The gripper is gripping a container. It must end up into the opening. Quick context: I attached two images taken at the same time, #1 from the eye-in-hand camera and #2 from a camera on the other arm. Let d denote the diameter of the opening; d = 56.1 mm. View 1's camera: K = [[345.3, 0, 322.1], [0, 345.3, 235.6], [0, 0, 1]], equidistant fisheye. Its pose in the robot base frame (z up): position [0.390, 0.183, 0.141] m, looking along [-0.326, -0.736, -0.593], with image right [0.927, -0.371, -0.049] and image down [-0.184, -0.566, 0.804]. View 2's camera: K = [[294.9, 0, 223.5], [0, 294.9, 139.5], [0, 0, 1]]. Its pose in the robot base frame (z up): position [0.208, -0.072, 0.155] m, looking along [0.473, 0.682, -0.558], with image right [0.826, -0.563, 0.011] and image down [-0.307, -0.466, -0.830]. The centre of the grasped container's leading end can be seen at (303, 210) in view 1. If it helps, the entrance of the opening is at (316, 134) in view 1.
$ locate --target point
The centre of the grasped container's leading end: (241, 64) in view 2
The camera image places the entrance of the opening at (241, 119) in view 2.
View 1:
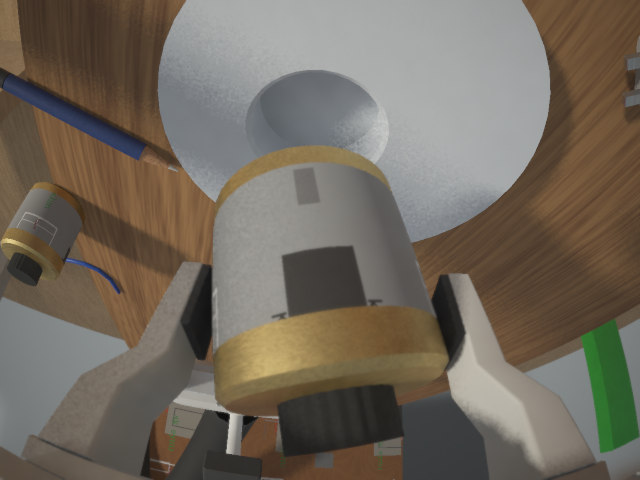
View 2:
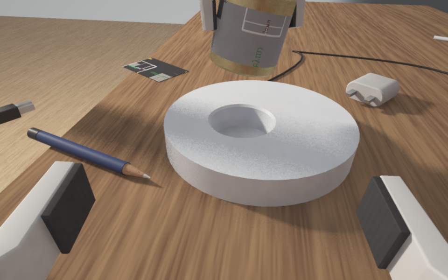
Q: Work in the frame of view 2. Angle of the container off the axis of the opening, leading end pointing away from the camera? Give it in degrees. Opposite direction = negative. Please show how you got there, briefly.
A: If it were straight, the container would be seen about 70° from end-on
It's seen about 73° from end-on
Its tail end leans 73 - 70 = 3° further from the camera, so its leading end points nearer to the camera
=> -3
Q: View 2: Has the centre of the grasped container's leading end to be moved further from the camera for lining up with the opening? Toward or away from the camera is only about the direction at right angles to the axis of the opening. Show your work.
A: View 2: leading end at (241, 64), opening at (241, 119)
View 1: leading end at (303, 210), opening at (316, 134)
Let g be the gap along the axis, d the offset away from view 2's camera, and s the offset to the right in view 2
s ≈ -2.6 mm
In view 2 it looks 44.1 mm out along the axis: 0.87 g + 0.5 d = 44.1
In view 1 it looks 23.6 mm out along the axis: 0.6 g - 0.79 d + 0.15 s = 23.6
Solving: g = 47.4 mm, d = 5.7 mm
=> No
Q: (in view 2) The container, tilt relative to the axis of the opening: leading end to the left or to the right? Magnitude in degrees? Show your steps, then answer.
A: Leading end at (241, 64)
30 mm back along its center line: (251, 26)
If it were straight, that would be at (243, 26)
The difference has a component of 7.9 px to the right
At about 1.32 px/mm, that's 7.9 / 1.32 = 6.0 mm
Its tail end leans asin(6.0 / 30) = 12° that way, so its leading end points to the left
=> 12 degrees left
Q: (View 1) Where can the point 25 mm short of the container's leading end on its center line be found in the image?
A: (315, 281)
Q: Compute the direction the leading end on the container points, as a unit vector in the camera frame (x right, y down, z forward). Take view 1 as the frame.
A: [-0.16, -0.80, 0.58]
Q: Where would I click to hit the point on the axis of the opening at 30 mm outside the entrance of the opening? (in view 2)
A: (243, 87)
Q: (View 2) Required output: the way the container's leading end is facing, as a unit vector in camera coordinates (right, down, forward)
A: [-0.21, 0.83, 0.52]
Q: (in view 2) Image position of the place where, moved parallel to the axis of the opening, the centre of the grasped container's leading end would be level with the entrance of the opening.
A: (239, 116)
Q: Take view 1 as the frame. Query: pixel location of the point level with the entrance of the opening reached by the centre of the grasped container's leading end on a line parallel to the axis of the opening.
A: (314, 121)
